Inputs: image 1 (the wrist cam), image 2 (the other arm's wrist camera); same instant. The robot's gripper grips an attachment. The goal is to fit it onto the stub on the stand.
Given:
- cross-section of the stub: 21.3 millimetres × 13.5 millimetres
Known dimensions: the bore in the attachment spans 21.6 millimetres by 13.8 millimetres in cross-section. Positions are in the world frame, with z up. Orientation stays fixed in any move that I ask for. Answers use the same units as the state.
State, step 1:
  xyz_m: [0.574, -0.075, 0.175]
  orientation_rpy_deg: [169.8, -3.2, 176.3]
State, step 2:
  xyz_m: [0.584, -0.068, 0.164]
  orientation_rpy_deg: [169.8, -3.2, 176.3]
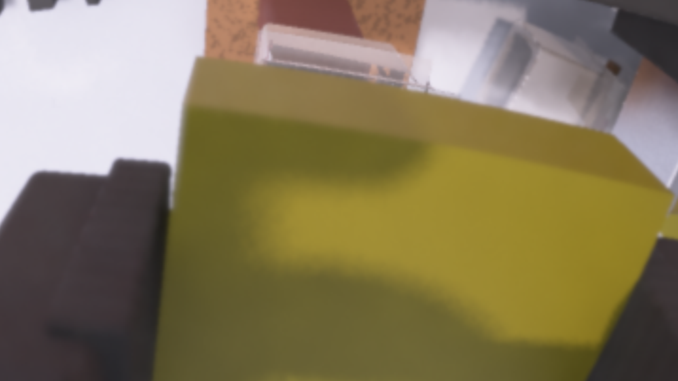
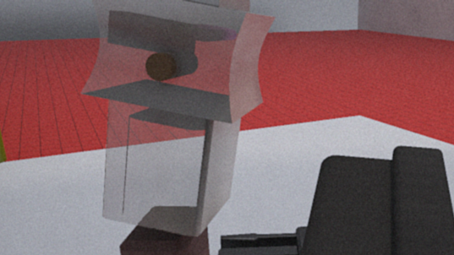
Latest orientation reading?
[169.8, -3.2, 176.3]

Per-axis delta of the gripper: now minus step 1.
[0.010, 0.007, -0.011]

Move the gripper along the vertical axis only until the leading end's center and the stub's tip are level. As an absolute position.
[0.584, -0.068, 0.161]
